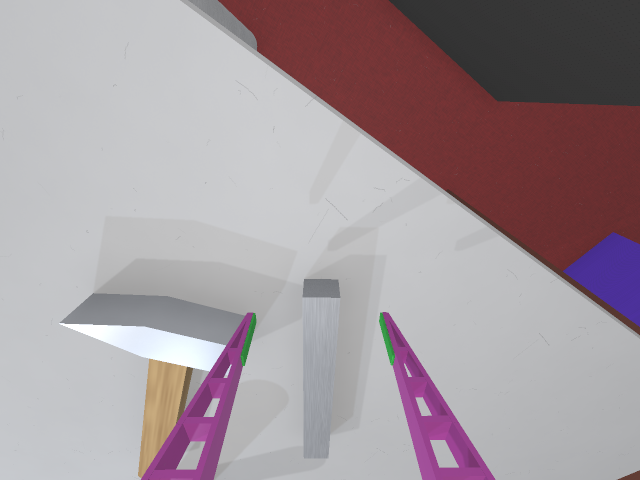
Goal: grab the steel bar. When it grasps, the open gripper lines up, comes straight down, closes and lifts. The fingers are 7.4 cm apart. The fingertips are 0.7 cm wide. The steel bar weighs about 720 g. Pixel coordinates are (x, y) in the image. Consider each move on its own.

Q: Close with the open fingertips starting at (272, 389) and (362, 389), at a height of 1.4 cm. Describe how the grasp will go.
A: It's held firmly, and lifts cleanly.

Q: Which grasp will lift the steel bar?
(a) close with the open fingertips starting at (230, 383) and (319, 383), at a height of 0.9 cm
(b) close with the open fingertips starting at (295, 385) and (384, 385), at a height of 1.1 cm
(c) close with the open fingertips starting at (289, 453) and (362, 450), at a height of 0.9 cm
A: (b)

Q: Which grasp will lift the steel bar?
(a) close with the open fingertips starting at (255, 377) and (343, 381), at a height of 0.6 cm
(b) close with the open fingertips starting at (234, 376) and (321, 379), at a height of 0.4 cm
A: (a)

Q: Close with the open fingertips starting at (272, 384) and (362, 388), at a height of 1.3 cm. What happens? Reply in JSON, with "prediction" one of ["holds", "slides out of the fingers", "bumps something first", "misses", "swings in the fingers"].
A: {"prediction": "holds"}
